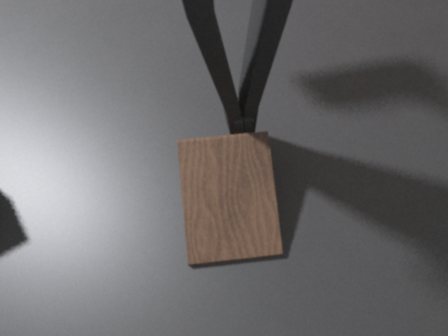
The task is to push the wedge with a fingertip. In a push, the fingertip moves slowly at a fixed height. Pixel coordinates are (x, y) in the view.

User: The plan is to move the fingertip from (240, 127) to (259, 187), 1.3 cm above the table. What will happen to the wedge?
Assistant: It slides, and turns clockwise by about 40° (seen from above).

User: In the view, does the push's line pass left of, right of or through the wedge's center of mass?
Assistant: Right of it

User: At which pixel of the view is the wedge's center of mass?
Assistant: (228, 187)
